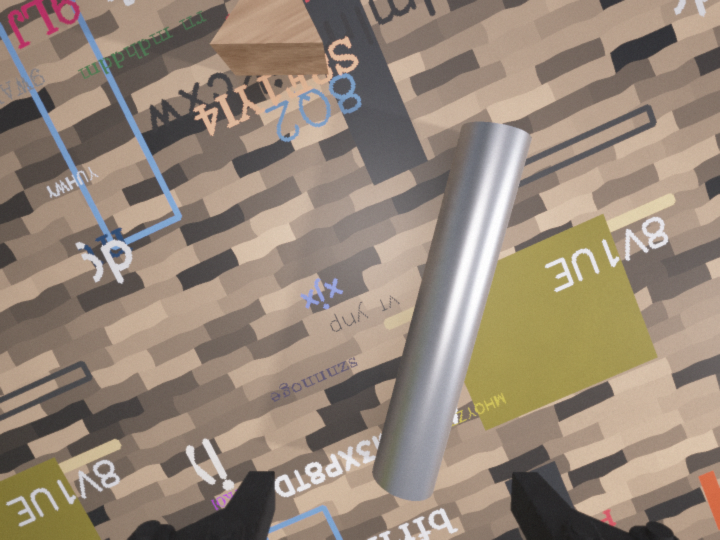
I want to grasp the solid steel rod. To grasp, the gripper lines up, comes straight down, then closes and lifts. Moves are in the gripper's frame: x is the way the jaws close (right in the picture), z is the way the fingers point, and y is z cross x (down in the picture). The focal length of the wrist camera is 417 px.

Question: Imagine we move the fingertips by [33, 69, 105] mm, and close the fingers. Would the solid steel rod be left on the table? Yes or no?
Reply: Yes

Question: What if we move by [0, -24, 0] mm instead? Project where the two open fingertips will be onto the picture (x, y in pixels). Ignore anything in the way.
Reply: [273, 400] and [516, 401]

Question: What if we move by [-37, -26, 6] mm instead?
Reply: [137, 384] and [367, 385]

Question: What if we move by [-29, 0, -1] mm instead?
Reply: [161, 492] and [400, 493]

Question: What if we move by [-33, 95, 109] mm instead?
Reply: [256, 524] and [368, 525]

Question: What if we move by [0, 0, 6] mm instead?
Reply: [279, 476] and [503, 477]

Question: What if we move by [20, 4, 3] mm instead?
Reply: [353, 497] and [581, 497]

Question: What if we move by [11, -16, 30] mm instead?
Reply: [325, 386] and [512, 387]

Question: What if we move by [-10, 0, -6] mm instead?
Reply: [227, 507] and [479, 508]
